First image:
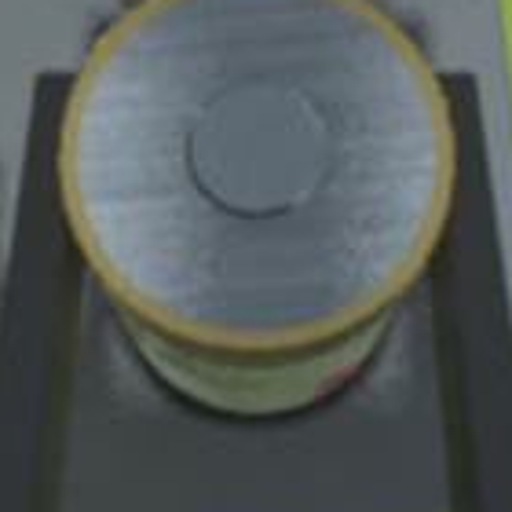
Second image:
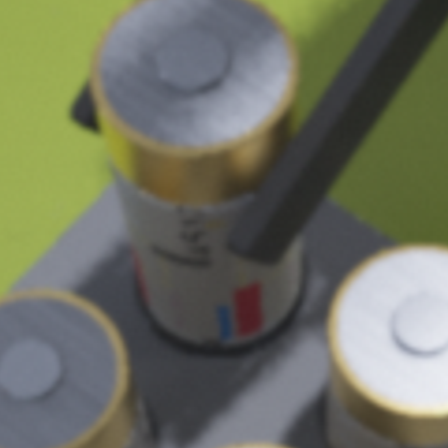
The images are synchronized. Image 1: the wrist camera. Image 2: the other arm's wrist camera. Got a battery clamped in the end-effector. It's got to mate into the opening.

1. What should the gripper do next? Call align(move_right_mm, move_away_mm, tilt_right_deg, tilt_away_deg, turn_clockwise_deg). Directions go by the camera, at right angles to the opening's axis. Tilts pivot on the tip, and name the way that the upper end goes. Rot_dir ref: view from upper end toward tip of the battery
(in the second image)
align(0.1, 0.0, 0, 0, 0)
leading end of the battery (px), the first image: (256, 272)
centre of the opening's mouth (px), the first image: (255, 277)
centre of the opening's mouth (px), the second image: (222, 282)
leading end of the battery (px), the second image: (220, 274)
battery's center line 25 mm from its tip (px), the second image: (209, 184)
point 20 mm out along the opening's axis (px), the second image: (213, 213)
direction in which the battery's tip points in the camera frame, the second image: [0.01, 0.32, 0.95]
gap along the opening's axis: 2.5 mm
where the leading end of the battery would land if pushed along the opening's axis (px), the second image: (221, 282)
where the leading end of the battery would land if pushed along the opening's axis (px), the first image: (255, 277)
